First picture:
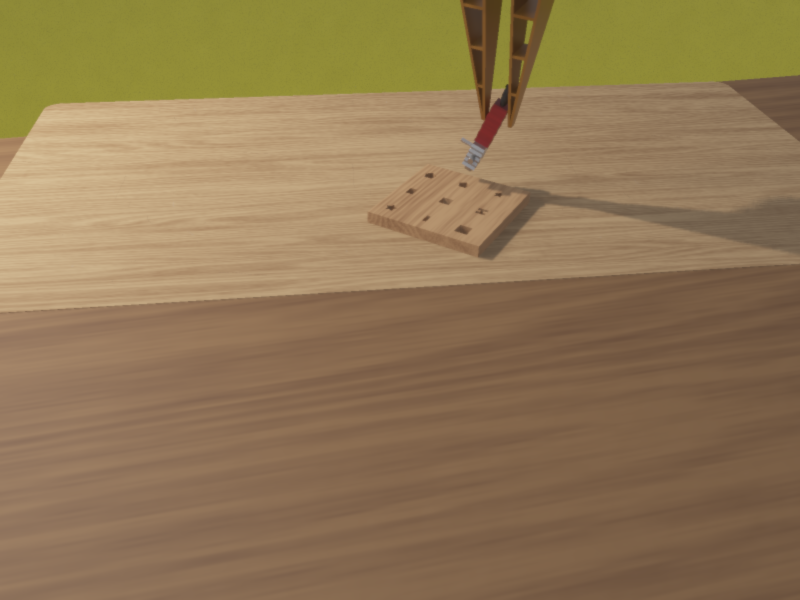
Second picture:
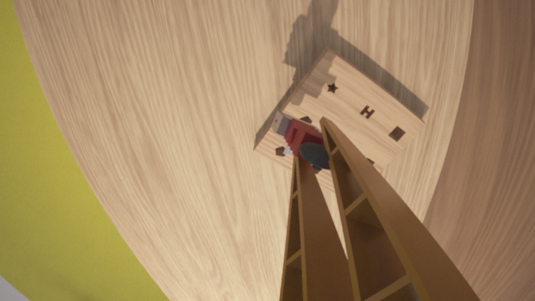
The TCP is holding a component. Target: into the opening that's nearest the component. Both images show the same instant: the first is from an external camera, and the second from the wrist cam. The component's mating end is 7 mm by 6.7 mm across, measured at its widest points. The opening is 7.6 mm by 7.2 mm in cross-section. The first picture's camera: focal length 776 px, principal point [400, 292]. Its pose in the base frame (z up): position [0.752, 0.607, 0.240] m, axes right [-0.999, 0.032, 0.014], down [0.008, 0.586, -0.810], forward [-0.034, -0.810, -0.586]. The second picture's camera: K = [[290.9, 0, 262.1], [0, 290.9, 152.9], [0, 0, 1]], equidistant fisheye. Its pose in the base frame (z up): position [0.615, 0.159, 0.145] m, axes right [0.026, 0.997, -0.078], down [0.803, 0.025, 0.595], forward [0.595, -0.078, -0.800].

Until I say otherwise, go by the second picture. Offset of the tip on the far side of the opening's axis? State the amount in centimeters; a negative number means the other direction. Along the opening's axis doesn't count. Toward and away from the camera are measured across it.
-0.38
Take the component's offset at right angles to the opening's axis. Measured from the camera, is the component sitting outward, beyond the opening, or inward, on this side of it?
Inward
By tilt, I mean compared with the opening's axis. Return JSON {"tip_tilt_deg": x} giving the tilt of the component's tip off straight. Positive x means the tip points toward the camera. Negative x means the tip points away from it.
{"tip_tilt_deg": -20}
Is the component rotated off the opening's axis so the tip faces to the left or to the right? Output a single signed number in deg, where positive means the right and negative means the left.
-10
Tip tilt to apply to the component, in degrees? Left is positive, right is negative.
-10°
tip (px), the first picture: [468, 168]
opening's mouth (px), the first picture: [463, 185]
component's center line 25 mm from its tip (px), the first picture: [485, 136]
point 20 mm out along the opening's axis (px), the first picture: [465, 156]
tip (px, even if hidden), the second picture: [291, 124]
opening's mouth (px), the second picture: [305, 121]
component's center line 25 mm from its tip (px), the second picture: [300, 134]
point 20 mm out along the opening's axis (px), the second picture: [307, 142]
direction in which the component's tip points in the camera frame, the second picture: [-0.06, -0.28, 0.96]
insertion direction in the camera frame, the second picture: [0.08, -0.60, 0.80]
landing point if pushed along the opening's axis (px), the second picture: [291, 116]
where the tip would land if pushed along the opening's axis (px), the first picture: [467, 179]
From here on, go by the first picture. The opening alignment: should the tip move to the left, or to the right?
left
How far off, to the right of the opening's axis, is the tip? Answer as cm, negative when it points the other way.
0.21
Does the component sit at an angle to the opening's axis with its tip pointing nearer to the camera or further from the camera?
further
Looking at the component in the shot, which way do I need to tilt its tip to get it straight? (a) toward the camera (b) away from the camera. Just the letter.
a
